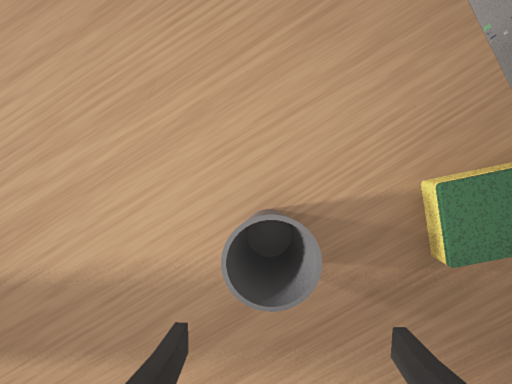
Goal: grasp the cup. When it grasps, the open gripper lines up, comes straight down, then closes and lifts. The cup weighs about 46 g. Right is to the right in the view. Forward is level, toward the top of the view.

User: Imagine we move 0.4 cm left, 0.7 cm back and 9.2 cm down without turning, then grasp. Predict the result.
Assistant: It's held firmly, and lifts cleanly.

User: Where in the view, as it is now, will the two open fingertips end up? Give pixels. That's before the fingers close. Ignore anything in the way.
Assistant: (217, 264) and (327, 266)

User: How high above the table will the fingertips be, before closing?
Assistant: 7.1 cm

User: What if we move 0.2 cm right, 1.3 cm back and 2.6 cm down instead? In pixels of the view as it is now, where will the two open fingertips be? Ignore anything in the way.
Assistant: (206, 328) and (369, 332)

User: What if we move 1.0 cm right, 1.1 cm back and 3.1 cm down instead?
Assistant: (225, 320) and (382, 324)
